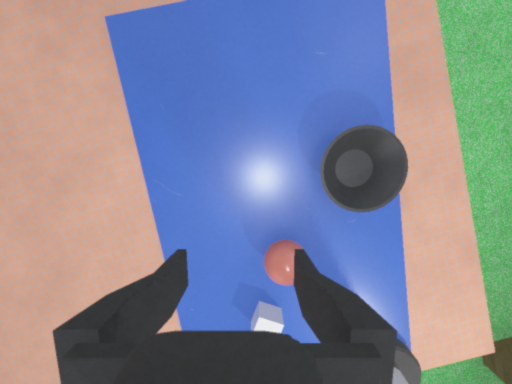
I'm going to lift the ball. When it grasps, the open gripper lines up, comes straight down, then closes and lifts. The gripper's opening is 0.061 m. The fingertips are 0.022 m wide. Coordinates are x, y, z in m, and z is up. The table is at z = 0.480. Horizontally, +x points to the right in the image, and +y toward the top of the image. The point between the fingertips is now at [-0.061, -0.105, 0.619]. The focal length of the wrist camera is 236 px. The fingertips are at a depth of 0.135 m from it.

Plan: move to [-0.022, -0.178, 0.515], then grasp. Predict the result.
It slips out of the fingers as they lift.

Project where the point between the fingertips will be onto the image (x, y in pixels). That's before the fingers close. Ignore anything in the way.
[285, 285]

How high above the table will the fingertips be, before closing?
0.035 m
